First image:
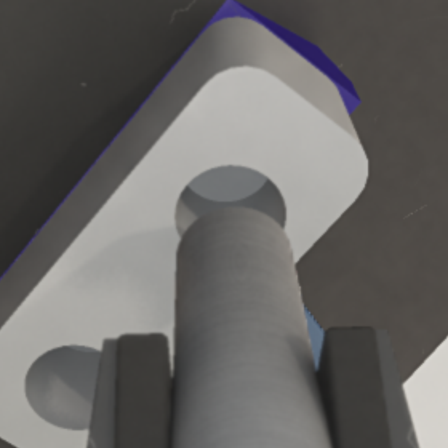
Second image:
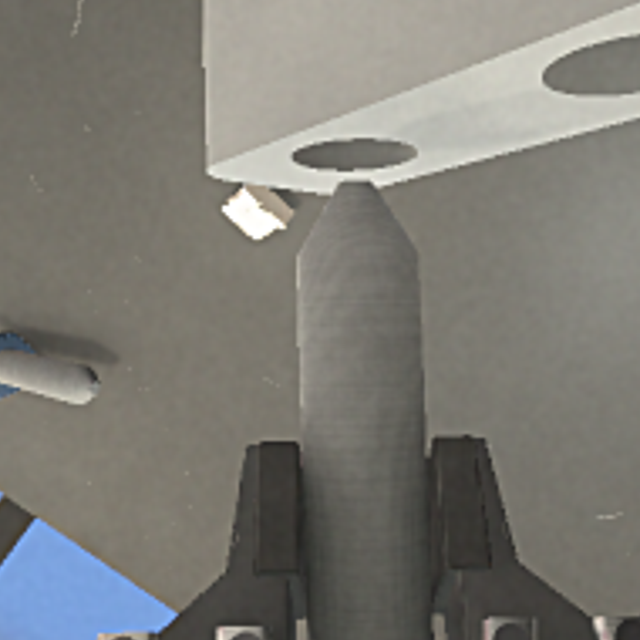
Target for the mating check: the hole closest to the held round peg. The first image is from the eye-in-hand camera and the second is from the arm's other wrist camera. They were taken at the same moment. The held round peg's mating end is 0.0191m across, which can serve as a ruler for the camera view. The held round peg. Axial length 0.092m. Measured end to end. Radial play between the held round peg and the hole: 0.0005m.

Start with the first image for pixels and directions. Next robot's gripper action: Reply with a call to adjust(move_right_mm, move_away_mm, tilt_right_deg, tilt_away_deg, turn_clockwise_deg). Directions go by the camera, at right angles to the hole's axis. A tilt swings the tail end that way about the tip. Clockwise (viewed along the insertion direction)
adjust(0.0, 0.0, 0, 0, 0)
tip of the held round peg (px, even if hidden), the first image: (231, 227)
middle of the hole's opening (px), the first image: (230, 216)
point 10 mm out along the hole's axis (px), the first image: (232, 242)
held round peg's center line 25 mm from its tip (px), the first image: (237, 302)
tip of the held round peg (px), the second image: (355, 183)
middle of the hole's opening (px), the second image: (354, 156)
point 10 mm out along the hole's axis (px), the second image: (356, 219)
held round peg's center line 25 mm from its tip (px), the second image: (360, 342)
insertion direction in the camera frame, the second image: [-0.03, -1.00, 0.06]
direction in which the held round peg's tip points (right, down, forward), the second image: [-0.03, -1.00, 0.06]
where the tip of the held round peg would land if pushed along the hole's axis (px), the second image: (354, 156)
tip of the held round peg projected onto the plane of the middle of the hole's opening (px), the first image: (230, 216)

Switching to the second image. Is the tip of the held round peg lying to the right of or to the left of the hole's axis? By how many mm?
0.0 mm
